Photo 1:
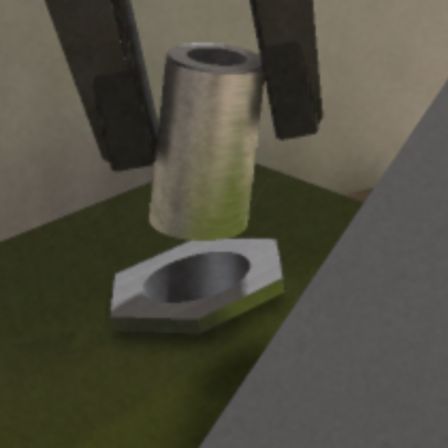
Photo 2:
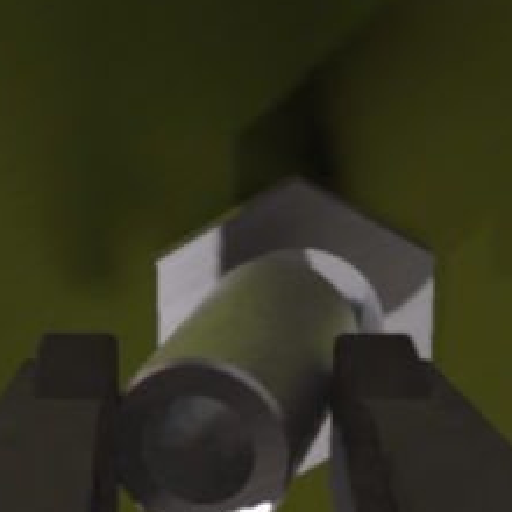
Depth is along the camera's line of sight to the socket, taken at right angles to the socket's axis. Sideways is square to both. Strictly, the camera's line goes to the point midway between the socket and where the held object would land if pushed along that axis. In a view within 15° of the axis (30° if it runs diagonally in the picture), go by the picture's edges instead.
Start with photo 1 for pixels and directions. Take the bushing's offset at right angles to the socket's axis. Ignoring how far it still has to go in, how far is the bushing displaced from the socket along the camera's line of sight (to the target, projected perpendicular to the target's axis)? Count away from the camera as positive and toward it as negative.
-3.3 mm
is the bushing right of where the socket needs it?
yes
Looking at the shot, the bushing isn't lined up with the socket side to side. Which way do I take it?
Left
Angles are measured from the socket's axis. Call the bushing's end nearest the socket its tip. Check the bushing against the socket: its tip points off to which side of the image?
Left
